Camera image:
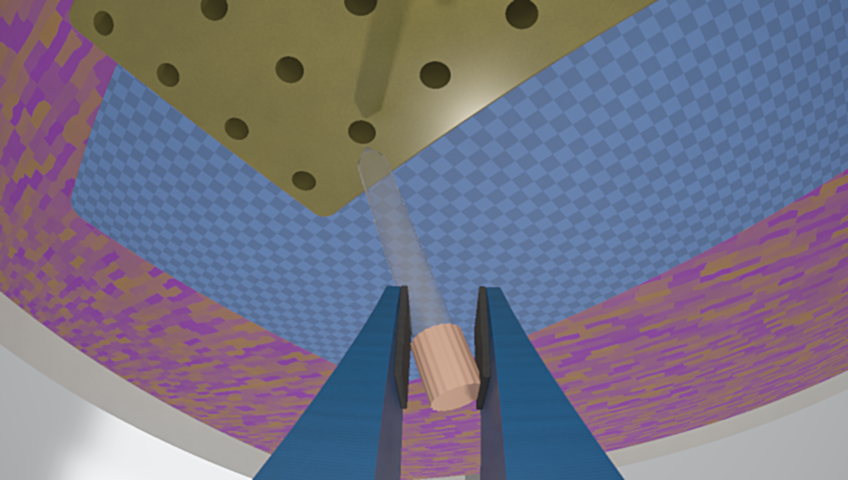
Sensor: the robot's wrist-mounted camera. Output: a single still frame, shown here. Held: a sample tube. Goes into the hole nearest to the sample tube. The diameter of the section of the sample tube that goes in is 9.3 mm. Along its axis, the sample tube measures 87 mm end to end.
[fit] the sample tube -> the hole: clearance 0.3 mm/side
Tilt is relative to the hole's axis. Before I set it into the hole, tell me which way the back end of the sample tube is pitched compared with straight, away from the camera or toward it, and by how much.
Toward the camera by 6°
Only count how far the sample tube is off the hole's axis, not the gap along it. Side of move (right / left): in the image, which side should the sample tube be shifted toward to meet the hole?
Left
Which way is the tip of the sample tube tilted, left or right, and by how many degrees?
Left, 18 degrees
